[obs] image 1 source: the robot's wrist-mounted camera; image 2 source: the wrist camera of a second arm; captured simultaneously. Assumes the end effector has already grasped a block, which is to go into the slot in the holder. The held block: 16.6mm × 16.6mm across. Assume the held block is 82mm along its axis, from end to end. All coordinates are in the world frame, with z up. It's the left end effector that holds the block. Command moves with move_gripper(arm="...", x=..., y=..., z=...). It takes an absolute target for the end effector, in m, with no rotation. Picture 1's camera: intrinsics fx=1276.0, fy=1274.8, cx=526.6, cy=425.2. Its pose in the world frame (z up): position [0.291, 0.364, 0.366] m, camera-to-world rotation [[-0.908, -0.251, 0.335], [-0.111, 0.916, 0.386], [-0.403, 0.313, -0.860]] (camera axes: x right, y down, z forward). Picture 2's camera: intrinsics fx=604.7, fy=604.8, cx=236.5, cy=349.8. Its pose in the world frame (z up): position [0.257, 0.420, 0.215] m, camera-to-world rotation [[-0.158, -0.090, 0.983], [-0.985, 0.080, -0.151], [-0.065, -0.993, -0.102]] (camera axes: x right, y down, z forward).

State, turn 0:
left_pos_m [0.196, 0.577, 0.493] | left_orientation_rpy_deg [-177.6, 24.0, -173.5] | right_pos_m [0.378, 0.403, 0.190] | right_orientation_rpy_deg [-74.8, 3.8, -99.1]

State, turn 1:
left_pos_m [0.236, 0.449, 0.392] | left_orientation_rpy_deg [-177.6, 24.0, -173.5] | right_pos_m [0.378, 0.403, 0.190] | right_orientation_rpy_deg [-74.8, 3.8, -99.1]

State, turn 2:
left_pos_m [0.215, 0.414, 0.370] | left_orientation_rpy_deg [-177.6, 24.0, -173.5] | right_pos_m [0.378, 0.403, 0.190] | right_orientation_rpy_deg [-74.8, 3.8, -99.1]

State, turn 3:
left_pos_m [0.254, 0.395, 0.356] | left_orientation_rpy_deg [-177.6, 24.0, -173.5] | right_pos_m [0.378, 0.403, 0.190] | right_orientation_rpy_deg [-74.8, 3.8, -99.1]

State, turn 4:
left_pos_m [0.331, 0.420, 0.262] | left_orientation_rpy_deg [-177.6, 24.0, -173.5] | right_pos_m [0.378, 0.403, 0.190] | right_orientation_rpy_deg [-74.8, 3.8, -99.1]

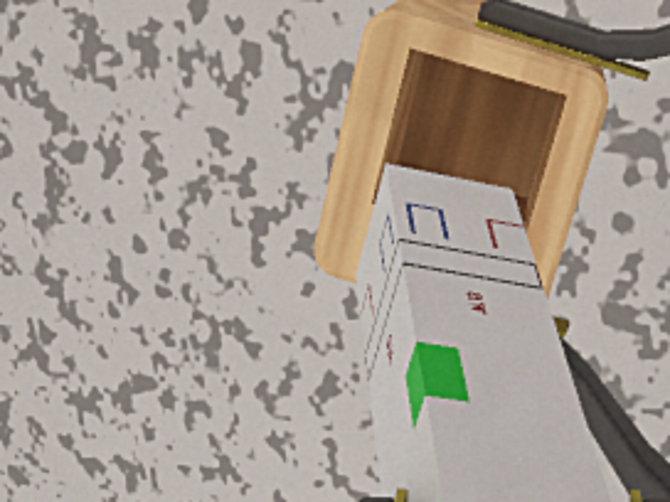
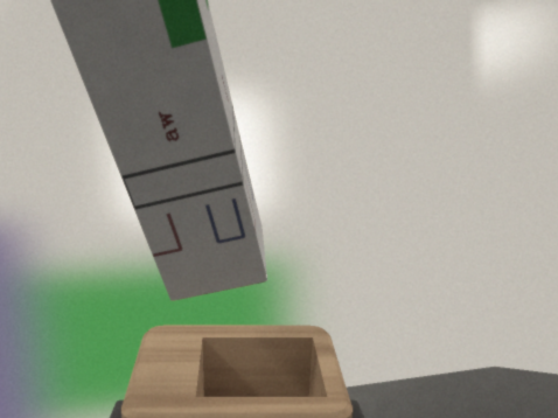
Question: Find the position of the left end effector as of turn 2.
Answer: [0.215, 0.414, 0.370]

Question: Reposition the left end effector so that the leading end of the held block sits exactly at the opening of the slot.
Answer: move_gripper(arm="left", x=0.336, y=0.413, z=0.243)

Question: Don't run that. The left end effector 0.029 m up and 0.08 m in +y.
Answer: move_gripper(arm="left", x=0.331, y=0.500, z=0.291)

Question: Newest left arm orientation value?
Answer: [-177.6, 24.0, -173.5]
